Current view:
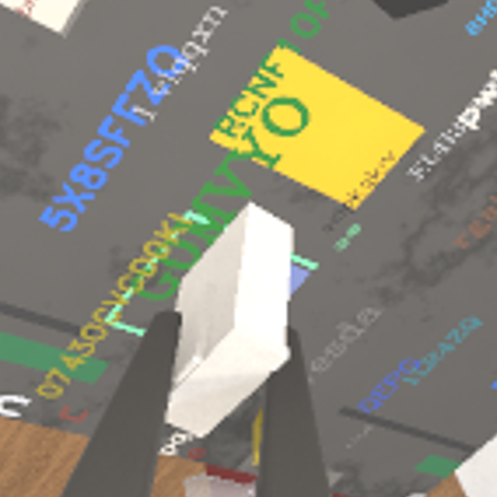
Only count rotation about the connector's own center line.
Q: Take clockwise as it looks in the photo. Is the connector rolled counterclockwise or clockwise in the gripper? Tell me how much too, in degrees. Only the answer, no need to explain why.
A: clockwise, 28.4°
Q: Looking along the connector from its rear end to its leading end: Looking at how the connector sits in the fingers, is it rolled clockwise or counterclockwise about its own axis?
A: clockwise
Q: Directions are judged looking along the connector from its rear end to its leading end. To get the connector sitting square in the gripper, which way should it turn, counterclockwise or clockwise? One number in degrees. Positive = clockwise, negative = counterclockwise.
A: -28.4
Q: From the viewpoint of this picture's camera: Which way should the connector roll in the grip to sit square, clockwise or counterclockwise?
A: counterclockwise
